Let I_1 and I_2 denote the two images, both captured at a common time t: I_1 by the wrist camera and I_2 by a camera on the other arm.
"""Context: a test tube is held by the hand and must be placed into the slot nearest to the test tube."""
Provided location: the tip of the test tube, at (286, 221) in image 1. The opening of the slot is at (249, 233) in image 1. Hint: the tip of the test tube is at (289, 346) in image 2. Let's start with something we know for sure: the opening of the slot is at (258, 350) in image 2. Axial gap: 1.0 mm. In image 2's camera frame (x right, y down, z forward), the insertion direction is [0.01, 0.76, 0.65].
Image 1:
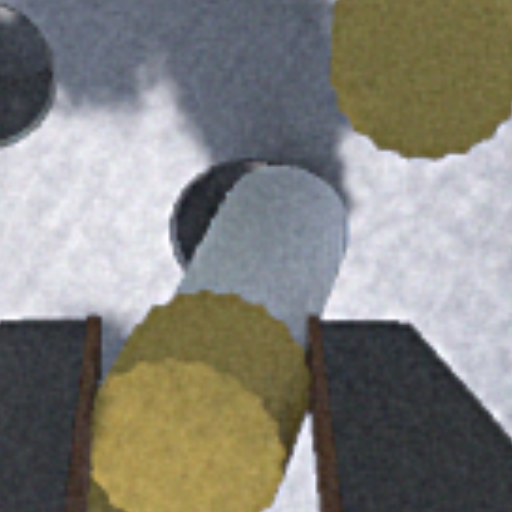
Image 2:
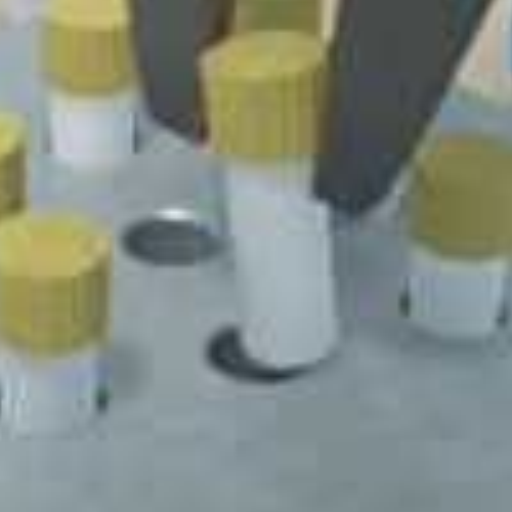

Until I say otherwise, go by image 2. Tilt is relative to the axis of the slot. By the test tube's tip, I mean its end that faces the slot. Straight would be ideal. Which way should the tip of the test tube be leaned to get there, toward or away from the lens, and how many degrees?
Away from the lens, 4°
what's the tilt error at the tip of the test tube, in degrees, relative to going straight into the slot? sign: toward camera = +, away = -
+4°
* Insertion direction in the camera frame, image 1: [0.08, -0.32, 0.94]
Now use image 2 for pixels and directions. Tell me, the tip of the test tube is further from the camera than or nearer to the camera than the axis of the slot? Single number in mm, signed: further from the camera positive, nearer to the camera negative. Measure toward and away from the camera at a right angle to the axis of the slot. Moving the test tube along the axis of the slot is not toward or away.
0
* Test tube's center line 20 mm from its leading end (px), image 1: (236, 332)
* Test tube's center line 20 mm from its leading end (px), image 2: (276, 193)
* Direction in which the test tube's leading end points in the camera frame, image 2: [0.12, 0.81, 0.58]
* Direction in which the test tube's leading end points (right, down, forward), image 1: [0.22, -0.32, 0.92]
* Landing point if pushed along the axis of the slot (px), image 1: (287, 216)
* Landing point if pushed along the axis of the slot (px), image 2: (288, 353)
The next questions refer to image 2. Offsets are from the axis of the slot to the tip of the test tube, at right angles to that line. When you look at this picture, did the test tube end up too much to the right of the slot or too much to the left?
right
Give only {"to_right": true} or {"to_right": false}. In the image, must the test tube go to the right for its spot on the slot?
{"to_right": false}
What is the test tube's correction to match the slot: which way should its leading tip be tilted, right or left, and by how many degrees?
Left, 7 degrees
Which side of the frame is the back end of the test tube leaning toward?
Left
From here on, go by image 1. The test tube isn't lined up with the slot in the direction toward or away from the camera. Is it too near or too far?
Too near
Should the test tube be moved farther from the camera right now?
Yes
